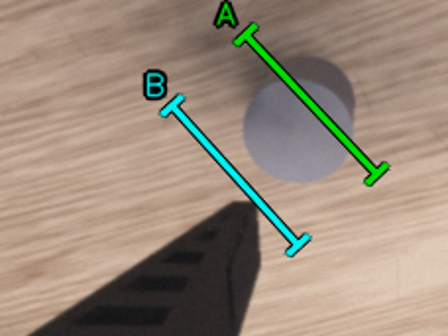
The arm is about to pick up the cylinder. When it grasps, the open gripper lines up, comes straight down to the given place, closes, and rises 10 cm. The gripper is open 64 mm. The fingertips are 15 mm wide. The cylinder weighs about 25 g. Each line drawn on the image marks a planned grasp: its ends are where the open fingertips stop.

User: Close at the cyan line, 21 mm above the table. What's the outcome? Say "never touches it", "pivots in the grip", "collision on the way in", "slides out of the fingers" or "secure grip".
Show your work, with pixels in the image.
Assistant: Open fingertips: (172, 105) and (298, 245)
Way in: clear.
Between the pads: nothing. They close 5 mm to the side of it.
Answer: never touches it
